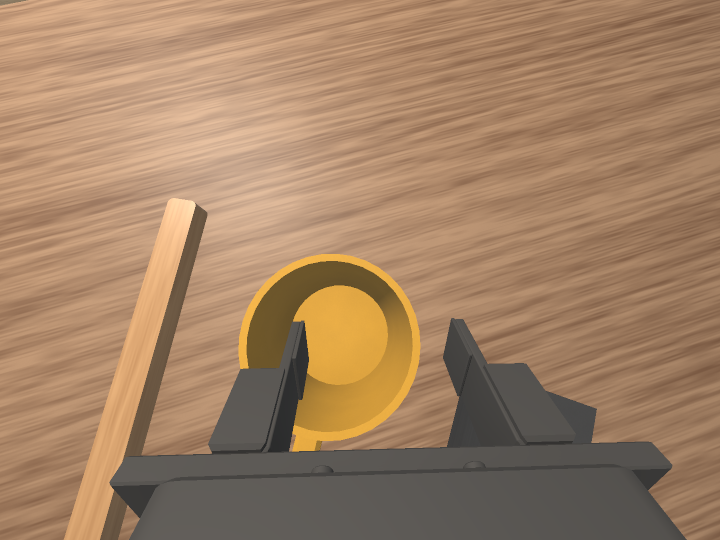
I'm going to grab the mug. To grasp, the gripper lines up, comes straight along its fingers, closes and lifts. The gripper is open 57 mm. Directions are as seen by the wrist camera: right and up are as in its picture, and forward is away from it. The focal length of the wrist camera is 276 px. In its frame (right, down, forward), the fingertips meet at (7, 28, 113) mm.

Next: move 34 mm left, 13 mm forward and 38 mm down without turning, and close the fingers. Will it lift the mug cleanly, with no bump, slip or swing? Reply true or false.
false

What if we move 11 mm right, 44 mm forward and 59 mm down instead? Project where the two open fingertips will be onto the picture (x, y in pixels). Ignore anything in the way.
(341, 425) and (441, 422)

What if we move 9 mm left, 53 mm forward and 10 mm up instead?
(309, 300) and (403, 299)

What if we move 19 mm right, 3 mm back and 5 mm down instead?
(354, 355) and (496, 353)

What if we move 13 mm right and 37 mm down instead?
(340, 433) and (479, 429)

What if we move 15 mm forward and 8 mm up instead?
(313, 315) and (436, 314)

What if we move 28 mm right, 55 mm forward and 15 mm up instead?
(370, 292) and (464, 291)

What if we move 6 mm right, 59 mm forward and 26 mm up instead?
(334, 273) and (426, 272)

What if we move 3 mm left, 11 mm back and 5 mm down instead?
(292, 361) and (447, 359)
